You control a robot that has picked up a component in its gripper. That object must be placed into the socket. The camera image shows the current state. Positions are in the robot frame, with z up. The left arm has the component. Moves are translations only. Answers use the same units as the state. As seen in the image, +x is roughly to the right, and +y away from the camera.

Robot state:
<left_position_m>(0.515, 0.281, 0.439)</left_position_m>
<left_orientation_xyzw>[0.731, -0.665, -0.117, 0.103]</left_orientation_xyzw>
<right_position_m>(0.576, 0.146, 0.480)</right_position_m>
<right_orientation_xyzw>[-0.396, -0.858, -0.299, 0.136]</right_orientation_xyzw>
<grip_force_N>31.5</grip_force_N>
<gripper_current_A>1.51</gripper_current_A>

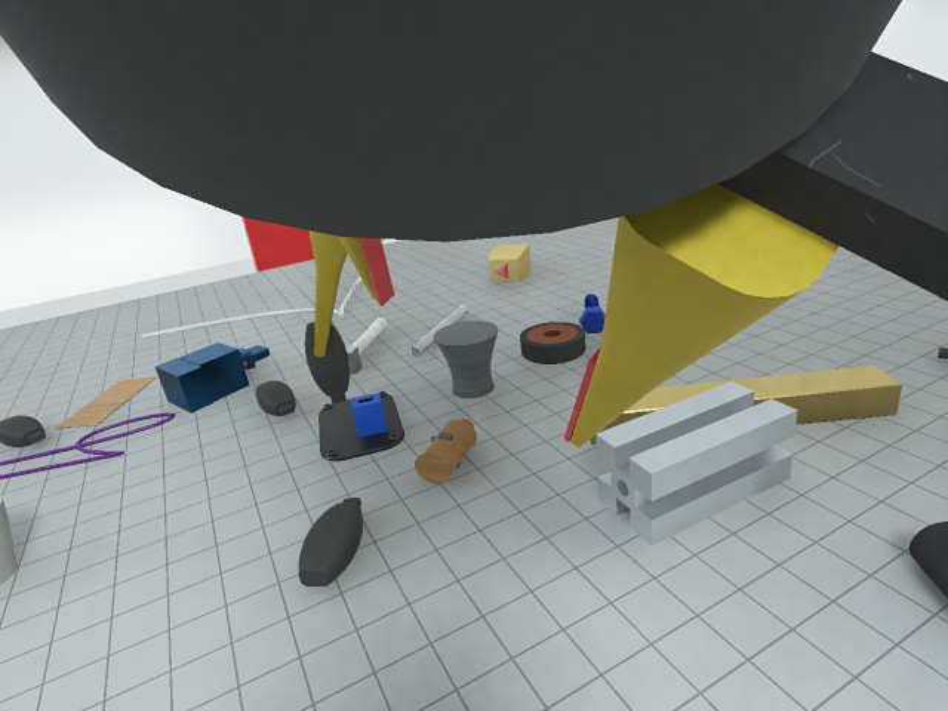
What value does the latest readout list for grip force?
31.5 N

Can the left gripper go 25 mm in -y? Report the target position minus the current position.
(0.000, -0.025, 0.000)
